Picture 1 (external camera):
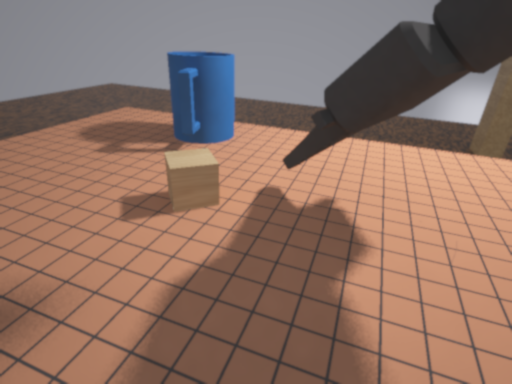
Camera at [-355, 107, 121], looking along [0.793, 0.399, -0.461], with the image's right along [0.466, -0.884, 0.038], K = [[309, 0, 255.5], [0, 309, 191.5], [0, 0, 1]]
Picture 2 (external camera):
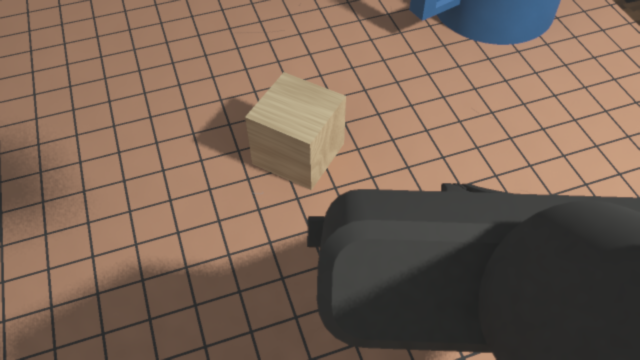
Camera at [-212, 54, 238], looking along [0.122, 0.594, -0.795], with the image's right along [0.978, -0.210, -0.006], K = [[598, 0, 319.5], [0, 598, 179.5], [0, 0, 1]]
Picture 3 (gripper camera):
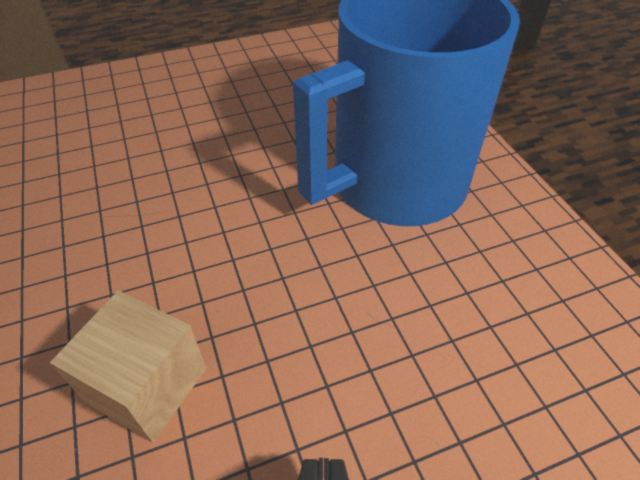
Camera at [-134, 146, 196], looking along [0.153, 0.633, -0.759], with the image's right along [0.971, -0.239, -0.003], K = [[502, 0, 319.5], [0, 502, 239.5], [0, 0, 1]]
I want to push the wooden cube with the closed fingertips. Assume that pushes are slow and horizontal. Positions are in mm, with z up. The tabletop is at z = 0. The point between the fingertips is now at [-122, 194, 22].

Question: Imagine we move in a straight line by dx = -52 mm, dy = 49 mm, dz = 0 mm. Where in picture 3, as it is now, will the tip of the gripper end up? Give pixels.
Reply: [156, 373]

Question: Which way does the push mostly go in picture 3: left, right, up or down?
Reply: left

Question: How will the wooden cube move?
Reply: It slides along with almost no turn.
